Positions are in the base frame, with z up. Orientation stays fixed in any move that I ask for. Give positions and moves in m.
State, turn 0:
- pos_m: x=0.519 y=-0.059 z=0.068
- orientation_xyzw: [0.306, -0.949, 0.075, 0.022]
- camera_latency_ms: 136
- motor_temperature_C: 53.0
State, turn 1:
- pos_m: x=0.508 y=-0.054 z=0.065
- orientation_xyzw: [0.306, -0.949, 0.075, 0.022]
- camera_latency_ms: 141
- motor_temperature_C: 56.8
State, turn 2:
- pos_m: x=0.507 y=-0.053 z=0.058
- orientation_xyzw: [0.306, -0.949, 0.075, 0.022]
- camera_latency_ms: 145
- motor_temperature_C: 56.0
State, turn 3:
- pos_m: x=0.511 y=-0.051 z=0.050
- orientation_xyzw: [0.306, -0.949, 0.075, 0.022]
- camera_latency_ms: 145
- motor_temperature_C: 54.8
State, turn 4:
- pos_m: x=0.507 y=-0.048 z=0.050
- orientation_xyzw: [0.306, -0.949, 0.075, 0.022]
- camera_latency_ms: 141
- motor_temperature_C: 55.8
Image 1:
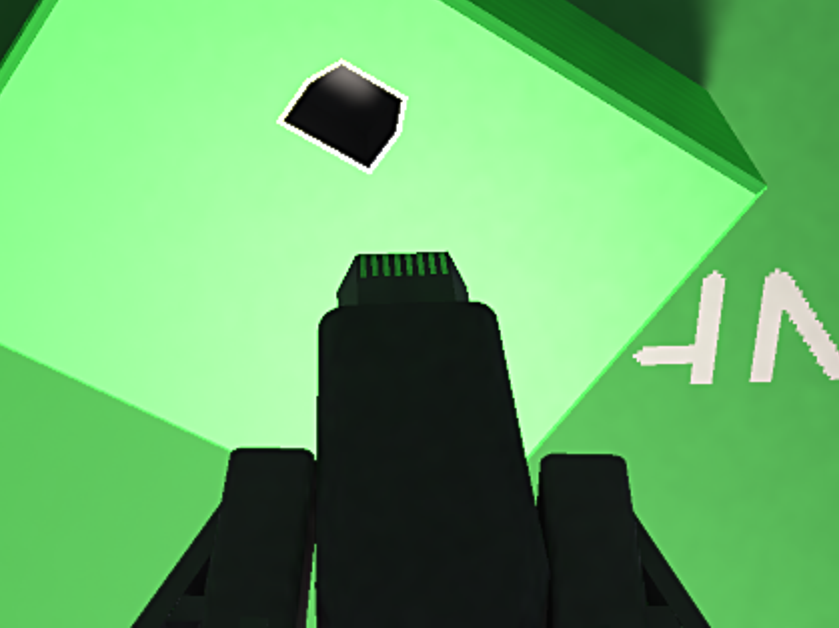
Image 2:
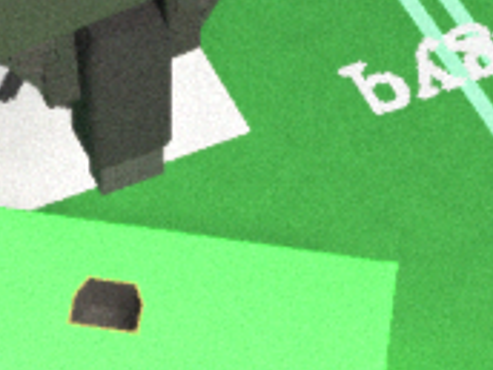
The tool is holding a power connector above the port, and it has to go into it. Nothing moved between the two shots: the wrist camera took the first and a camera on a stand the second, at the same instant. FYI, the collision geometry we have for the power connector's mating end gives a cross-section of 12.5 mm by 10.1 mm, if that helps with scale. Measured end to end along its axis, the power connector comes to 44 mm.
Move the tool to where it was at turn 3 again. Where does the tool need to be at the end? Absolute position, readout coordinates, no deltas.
x=0.511 y=-0.051 z=0.050
